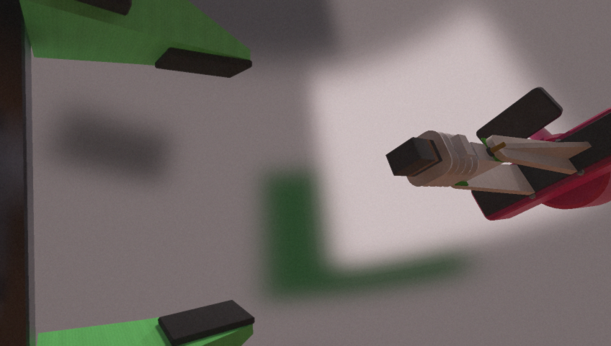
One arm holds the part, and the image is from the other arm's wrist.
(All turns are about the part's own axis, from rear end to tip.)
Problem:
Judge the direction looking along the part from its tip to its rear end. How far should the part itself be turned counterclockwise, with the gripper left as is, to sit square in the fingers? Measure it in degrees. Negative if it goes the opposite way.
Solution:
4
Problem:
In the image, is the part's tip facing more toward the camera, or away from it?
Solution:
toward
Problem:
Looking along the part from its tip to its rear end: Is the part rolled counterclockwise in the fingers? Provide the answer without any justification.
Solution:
no
